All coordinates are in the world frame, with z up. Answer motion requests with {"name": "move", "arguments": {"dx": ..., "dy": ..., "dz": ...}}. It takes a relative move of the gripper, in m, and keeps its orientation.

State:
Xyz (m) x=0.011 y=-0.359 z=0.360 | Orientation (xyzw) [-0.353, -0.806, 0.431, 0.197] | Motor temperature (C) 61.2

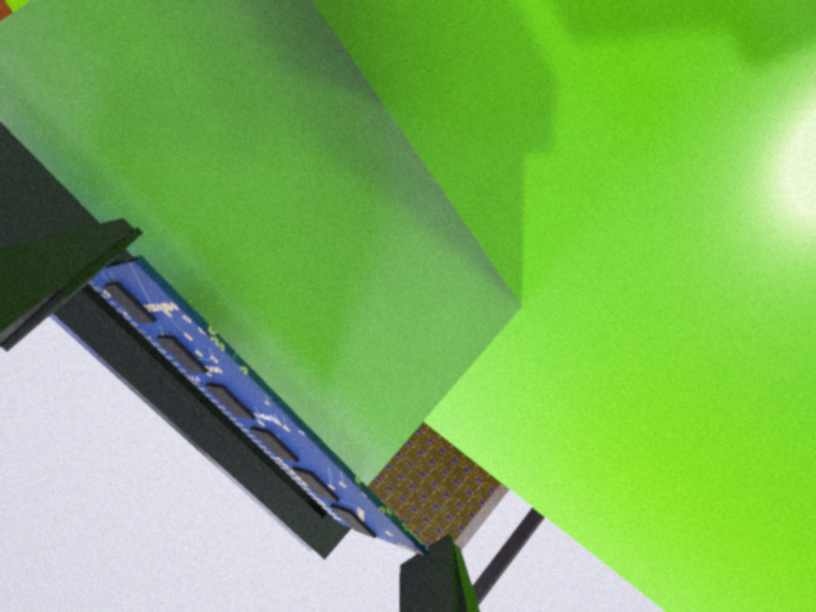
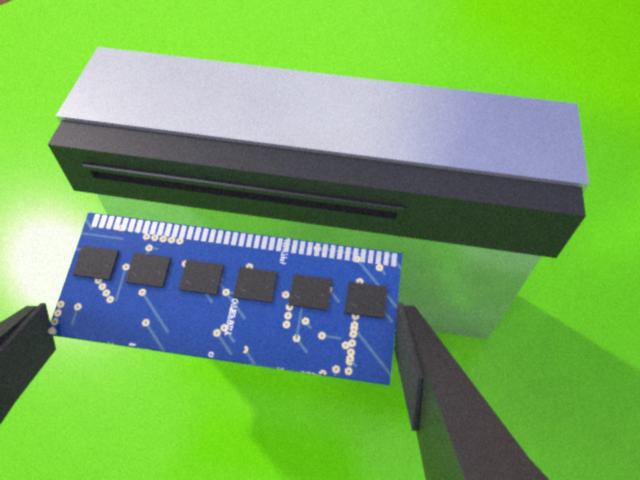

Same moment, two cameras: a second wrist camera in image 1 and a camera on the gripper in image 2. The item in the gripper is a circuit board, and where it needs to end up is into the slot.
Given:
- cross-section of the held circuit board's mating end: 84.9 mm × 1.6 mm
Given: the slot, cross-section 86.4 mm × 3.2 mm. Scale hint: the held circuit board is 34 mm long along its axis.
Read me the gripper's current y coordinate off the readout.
-0.359
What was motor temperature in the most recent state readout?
61.2 C
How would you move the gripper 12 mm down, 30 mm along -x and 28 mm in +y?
{"name": "move", "arguments": {"dx": -0.030, "dy": 0.028, "dz": -0.012}}
